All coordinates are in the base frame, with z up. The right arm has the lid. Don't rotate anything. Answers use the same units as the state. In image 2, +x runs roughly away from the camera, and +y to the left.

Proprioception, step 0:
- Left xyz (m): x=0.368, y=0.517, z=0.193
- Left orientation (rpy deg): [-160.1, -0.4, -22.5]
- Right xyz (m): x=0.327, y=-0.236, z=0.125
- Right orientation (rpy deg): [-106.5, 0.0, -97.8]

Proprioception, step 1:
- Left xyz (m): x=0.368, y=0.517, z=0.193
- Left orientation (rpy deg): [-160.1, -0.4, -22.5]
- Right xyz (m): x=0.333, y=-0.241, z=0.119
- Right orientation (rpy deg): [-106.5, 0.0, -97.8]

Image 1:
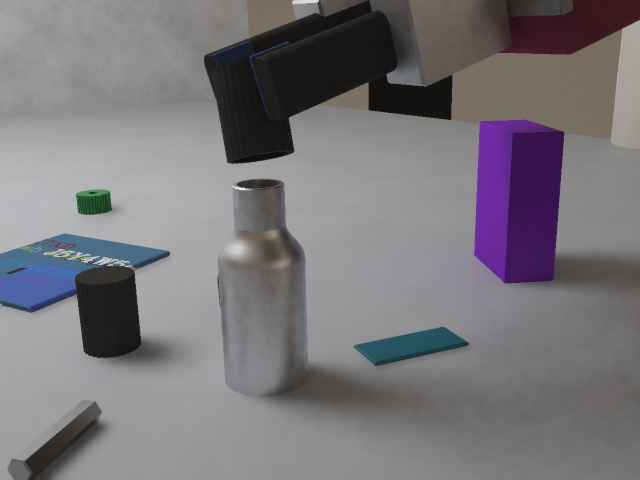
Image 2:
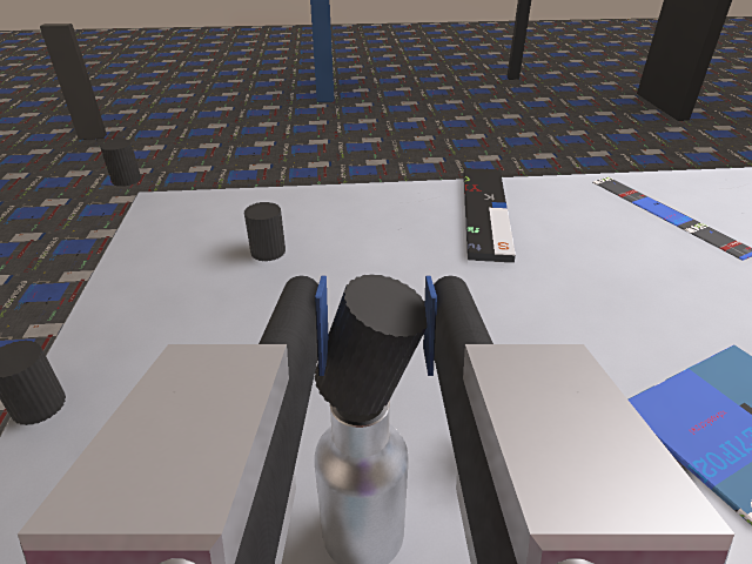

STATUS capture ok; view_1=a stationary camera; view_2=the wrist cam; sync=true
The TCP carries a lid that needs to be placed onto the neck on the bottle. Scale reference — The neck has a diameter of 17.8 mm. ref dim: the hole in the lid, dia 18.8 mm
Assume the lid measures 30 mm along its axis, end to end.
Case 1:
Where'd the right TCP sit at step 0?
x=0.327, y=-0.236, z=0.125
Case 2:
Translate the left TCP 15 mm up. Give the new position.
x=0.368, y=0.517, z=0.208
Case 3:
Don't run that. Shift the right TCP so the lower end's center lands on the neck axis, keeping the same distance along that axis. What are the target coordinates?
x=0.333, y=-0.243, z=0.119
